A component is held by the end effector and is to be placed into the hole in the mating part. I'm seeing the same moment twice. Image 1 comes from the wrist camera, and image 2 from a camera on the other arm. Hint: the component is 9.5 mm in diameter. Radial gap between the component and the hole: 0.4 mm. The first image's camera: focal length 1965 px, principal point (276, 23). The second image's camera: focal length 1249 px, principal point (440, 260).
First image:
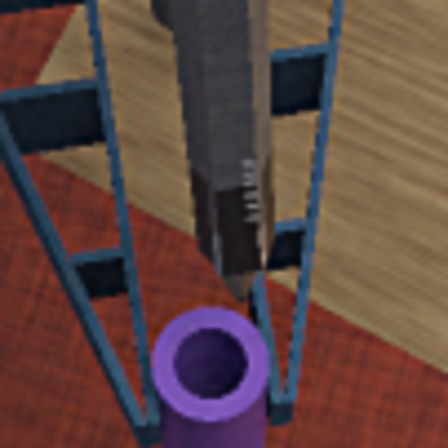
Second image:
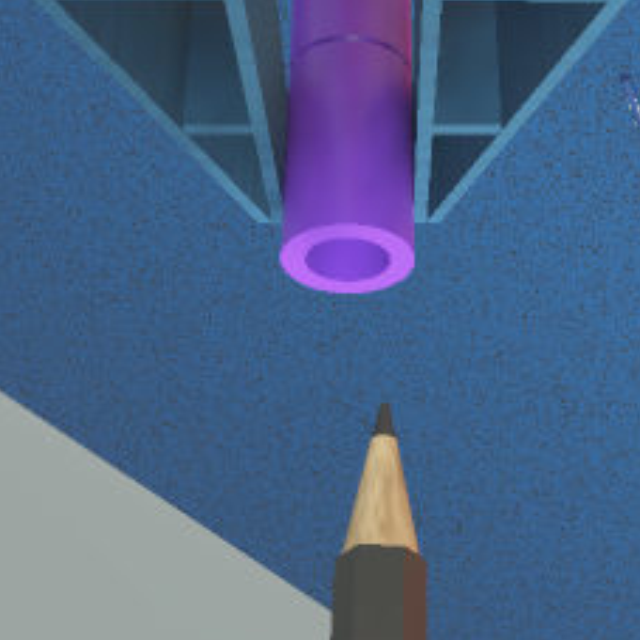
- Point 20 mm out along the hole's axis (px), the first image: (209, 315)
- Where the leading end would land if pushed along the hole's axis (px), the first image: (240, 347)
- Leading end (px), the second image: (384, 404)
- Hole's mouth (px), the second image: (347, 260)
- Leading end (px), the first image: (240, 299)
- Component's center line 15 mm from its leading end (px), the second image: (381, 533)
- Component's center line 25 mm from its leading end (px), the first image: (234, 217)
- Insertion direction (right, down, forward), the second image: [-0.03, -0.86, 0.51]
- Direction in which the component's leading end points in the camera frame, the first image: [0.01, 0.51, 0.86]
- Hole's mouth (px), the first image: (210, 363)
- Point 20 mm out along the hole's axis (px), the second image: (345, 415)

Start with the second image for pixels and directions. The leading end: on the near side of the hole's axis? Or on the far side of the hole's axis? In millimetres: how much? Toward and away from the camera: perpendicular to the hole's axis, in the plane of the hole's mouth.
Near side, 1.7 mm

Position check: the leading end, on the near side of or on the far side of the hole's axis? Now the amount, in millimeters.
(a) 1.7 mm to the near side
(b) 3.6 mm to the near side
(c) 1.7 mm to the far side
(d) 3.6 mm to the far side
a

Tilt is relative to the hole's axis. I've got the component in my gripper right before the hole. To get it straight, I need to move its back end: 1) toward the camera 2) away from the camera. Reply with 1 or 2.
2

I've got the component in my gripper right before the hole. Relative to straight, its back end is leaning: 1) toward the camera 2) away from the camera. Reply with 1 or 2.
1
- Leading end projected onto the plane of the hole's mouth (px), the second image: (384, 253)
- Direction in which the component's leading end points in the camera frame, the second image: [0.00, -0.83, 0.56]
